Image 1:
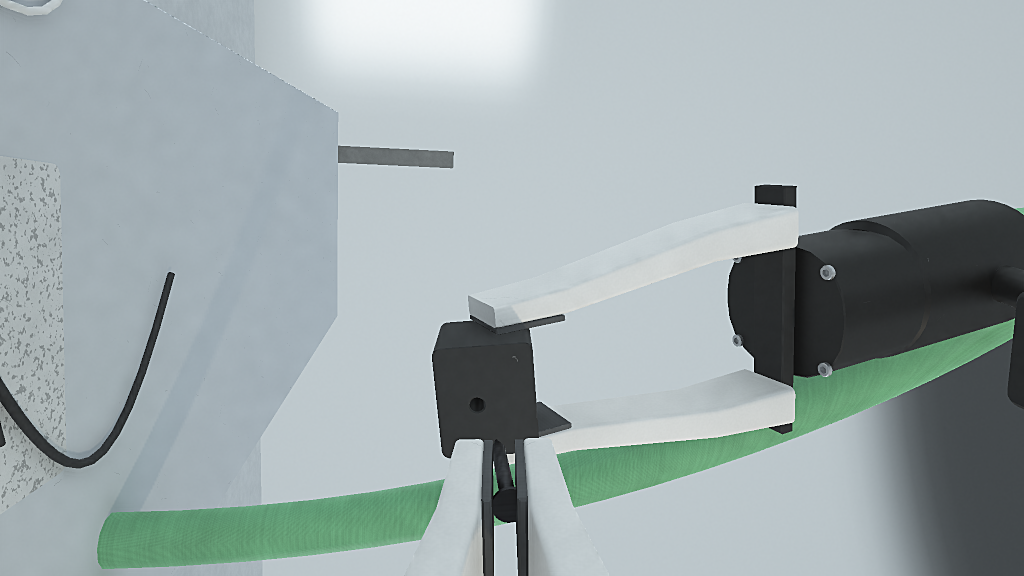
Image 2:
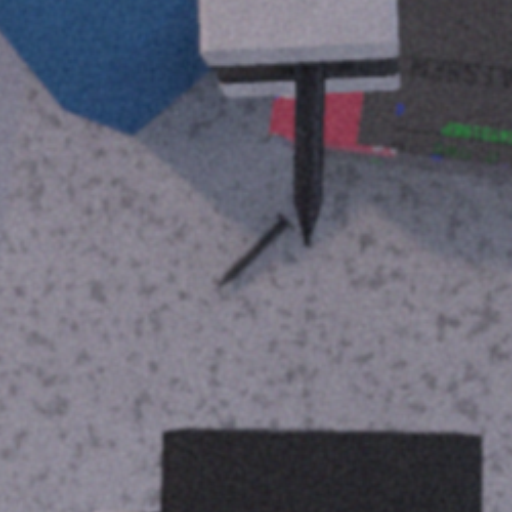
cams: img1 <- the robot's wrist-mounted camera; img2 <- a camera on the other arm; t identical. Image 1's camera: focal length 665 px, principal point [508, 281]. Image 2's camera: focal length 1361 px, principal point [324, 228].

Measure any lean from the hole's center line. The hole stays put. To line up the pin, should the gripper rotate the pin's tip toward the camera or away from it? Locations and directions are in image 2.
Rotate the tip 5.6° toward the camera.
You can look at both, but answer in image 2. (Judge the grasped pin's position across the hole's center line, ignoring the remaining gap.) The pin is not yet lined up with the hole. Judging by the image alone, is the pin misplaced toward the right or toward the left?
Toward the left
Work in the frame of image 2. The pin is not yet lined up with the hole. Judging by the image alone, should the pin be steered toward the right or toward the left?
Toward the right
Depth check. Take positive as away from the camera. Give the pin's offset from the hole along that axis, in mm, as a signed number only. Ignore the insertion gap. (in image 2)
-5.2
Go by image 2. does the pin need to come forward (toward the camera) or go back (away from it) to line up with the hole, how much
back, 5.2 mm
